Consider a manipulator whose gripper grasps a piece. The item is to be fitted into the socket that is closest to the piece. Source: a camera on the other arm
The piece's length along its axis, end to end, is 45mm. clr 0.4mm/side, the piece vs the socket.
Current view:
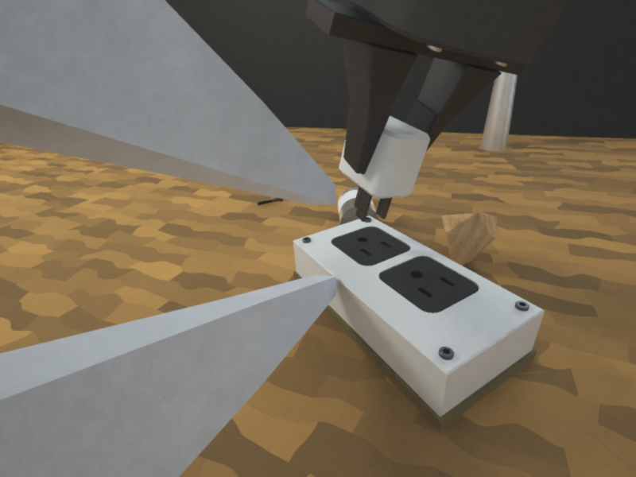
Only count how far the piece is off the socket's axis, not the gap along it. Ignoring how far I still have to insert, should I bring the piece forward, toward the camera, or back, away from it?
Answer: I should bring it forward.
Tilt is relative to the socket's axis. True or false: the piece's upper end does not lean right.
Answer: false
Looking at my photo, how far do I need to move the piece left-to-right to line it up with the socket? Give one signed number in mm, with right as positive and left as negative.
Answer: +3 mm
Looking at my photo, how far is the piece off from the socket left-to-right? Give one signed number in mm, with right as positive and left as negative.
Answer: -3 mm
